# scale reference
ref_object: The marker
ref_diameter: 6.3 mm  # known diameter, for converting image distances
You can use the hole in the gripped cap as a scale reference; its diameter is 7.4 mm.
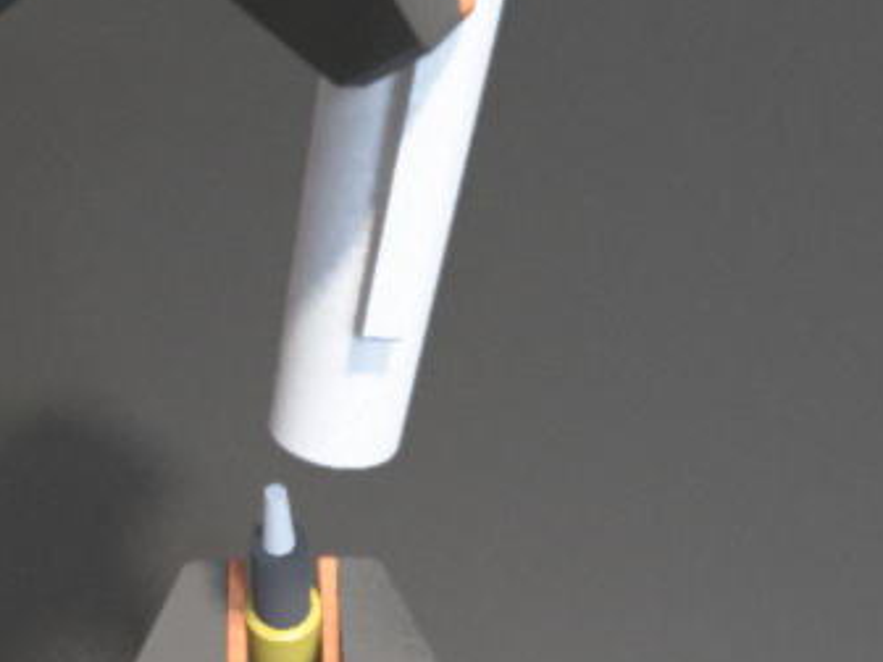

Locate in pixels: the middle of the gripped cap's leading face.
[332, 435]
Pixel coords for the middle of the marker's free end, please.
[275, 492]
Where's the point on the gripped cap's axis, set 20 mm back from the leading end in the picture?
[384, 166]
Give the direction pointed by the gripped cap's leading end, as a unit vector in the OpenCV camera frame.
[-0.11, 0.86, 0.50]
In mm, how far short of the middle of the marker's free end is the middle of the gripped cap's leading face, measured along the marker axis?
13.2 mm
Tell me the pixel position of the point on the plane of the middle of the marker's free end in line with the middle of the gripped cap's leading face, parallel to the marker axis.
[331, 540]
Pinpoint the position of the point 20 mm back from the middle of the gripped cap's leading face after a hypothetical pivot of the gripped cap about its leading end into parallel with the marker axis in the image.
[335, 202]
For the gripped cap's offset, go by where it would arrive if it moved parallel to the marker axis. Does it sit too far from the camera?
No.
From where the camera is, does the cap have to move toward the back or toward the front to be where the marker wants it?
back
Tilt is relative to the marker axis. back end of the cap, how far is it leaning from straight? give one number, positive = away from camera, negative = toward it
+17°
